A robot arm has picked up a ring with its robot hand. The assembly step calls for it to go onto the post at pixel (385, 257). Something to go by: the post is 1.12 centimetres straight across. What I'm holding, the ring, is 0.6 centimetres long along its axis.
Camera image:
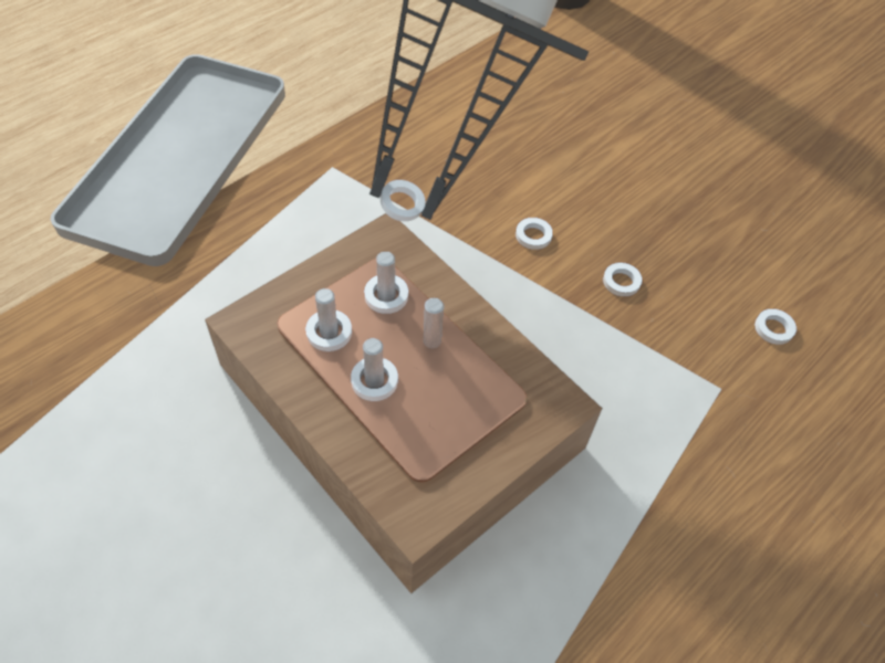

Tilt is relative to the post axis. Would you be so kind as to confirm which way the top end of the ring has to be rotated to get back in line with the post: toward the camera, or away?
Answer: Away
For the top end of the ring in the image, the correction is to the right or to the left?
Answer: left
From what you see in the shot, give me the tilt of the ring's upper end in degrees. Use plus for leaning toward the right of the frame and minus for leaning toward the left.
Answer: 14°
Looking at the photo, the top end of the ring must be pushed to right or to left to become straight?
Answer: left
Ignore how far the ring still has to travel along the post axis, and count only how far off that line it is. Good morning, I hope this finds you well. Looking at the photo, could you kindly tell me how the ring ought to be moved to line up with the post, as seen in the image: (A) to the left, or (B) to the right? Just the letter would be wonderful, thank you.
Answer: A
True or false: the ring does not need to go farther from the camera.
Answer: True
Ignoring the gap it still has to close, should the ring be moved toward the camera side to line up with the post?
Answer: Yes
